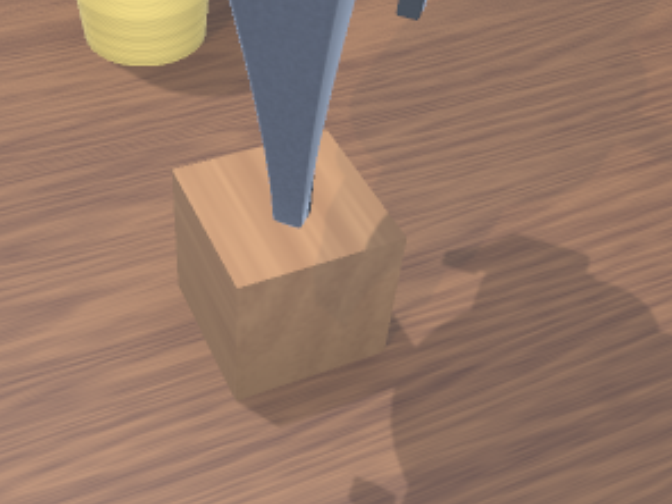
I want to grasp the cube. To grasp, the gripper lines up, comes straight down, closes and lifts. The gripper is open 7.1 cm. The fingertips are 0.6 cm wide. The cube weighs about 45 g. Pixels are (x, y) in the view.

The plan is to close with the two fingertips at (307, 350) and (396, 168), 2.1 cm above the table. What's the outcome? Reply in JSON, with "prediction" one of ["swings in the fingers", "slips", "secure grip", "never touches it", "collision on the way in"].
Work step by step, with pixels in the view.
Way in: clear.
The fingers overlap it by 2.1 cm from their tips.
They meet a corner or a slope.
That's too steep for friction to hold.
Answer: {"prediction": "slips"}
